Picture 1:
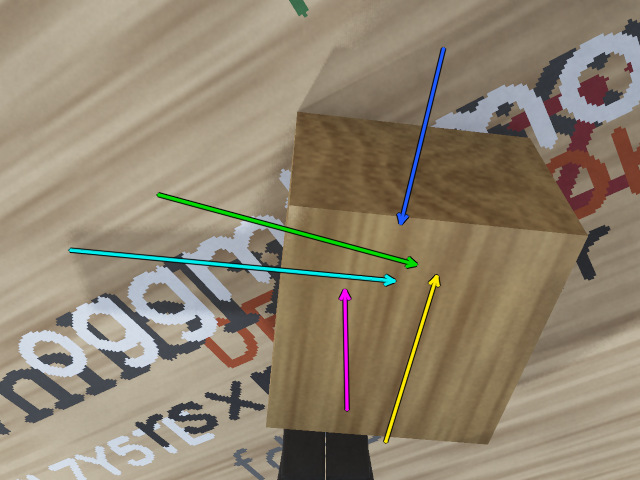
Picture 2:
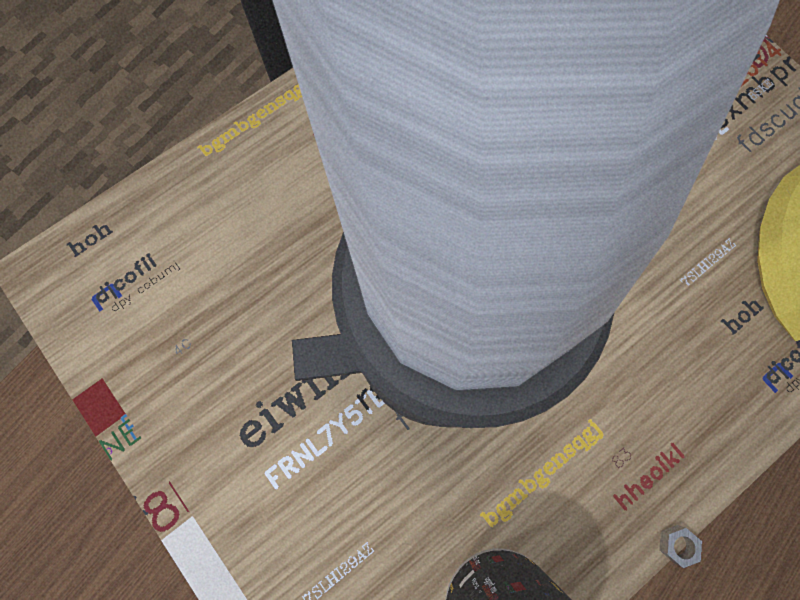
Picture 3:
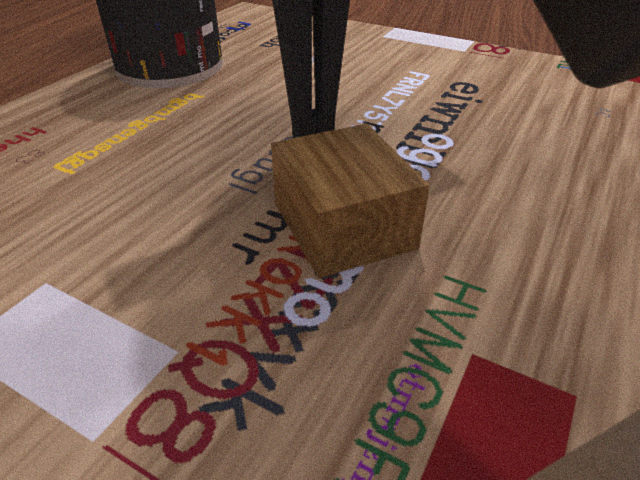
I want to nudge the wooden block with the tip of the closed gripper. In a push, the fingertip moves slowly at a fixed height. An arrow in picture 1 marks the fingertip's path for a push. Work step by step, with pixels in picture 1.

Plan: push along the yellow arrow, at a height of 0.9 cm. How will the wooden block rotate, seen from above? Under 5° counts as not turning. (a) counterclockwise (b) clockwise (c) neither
Center of mass: [396, 284]
Path: [385, 441] to [436, 276]
Looking along the push, its line passes 0.8 cm right of the center of mass.
Pushing on the right turns it counterclockwise.
Answer: a
